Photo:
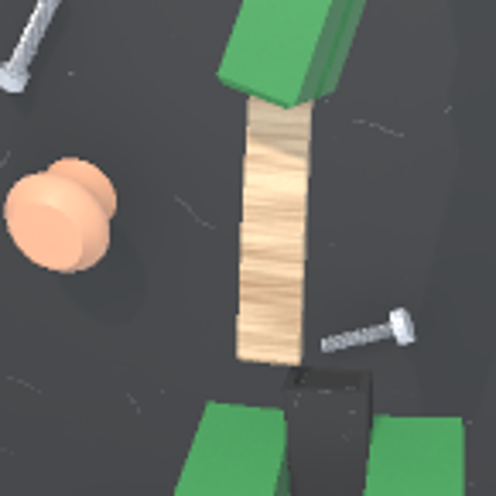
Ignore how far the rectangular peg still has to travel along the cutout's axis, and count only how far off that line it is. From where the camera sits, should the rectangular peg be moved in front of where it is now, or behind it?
in front

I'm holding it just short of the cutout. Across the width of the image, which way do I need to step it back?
To the right.

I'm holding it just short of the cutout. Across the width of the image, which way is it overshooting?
To the left.

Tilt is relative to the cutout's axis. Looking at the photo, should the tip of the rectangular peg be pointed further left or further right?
It should be pointed further right.

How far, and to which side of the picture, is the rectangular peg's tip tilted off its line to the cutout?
3.7° to the left

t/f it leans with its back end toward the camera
false

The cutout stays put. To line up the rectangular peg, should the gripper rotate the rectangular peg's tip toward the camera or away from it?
Rotate the tip 11.3° away from the camera.

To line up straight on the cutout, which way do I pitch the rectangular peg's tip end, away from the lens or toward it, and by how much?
Away from the lens, 11.3°
